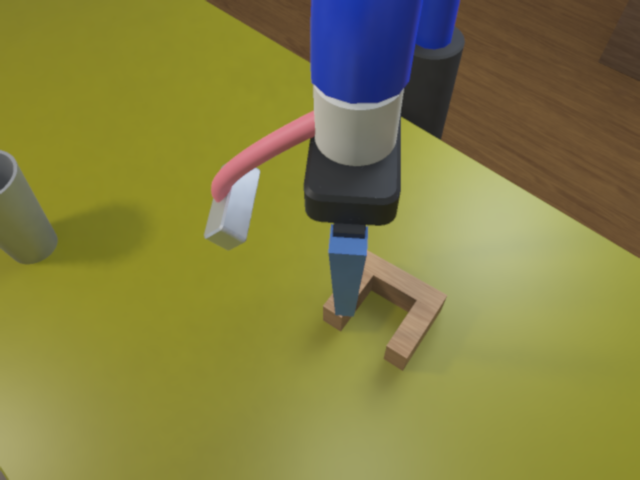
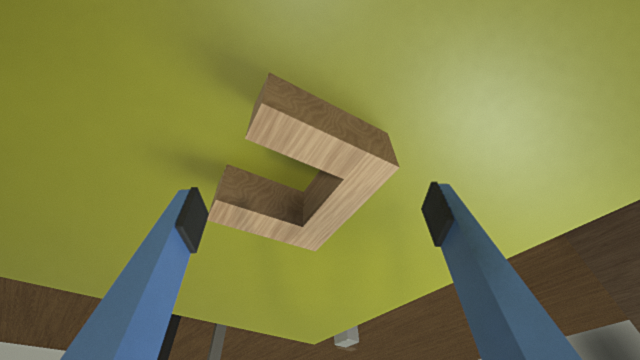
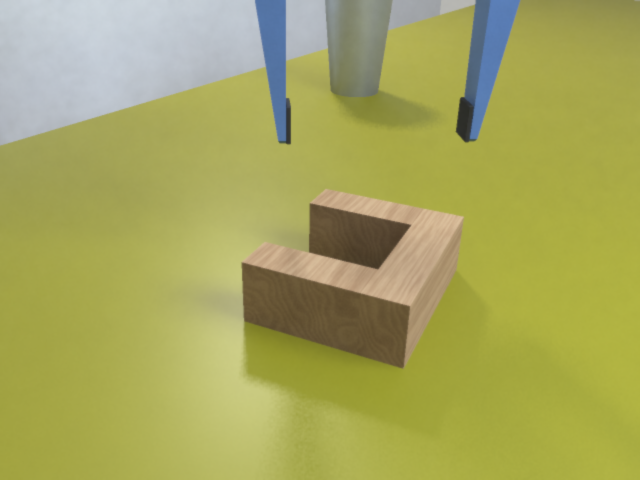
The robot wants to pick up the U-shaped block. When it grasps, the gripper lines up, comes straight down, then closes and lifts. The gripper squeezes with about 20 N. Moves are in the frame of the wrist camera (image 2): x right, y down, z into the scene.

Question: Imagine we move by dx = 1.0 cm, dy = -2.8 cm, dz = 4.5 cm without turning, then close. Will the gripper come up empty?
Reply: No.

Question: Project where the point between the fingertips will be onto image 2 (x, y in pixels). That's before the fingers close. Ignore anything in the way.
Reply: (336, 139)

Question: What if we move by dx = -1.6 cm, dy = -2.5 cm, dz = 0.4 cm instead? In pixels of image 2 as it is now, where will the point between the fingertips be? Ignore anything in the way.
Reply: (273, 132)

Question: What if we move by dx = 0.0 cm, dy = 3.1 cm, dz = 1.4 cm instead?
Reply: (315, 269)

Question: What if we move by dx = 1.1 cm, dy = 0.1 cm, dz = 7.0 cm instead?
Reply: (334, 192)

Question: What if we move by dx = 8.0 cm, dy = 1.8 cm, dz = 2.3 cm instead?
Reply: (493, 233)
